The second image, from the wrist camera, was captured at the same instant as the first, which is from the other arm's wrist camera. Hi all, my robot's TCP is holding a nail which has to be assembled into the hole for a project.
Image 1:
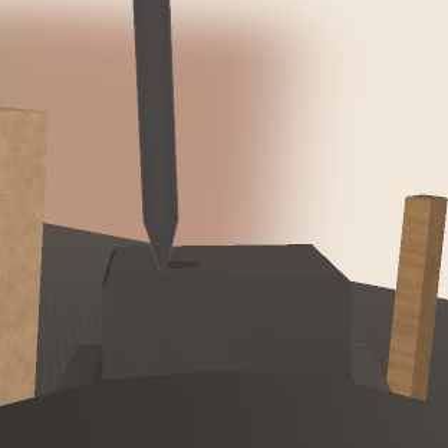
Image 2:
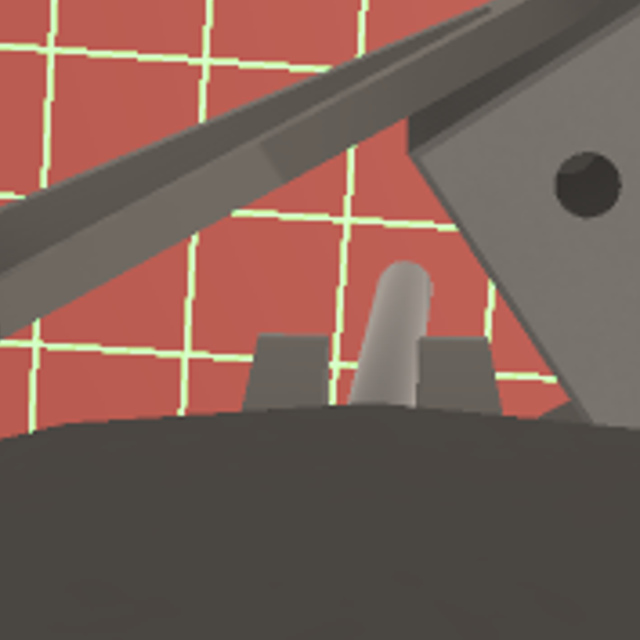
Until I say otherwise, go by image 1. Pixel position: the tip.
(163, 272)
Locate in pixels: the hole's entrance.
(180, 264)
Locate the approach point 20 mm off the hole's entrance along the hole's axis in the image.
(178, 102)
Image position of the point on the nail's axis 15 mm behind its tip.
(157, 134)
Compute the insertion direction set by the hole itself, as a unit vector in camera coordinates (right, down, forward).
[0.00, 0.99, 0.13]
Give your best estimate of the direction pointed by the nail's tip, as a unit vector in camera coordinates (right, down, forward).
[0.03, 0.99, 0.17]
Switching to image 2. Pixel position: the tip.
(408, 271)
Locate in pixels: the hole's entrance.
(587, 185)
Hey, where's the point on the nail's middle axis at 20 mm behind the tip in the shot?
(396, 332)
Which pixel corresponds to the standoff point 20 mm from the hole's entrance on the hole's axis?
(612, 236)
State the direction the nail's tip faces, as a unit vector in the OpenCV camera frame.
[0.04, -0.11, 0.99]
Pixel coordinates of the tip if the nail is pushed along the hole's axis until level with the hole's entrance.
(408, 266)
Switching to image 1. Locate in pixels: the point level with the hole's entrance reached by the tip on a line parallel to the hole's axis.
(163, 288)
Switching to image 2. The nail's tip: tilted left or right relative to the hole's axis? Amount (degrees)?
2.6° right
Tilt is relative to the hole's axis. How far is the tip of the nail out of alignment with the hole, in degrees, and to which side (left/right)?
2.6 degrees, right
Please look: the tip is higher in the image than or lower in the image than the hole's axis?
Lower
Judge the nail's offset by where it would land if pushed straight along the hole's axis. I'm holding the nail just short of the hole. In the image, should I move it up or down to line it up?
up
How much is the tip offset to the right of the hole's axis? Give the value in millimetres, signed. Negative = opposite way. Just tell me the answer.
-13.3
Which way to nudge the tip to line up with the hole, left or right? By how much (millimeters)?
13.3 mm right
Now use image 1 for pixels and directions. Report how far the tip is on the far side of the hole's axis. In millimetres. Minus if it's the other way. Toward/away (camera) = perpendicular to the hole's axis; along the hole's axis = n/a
-14.5
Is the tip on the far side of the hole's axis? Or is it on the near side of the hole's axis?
Near side
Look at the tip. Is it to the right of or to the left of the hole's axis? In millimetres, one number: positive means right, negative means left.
-2.0
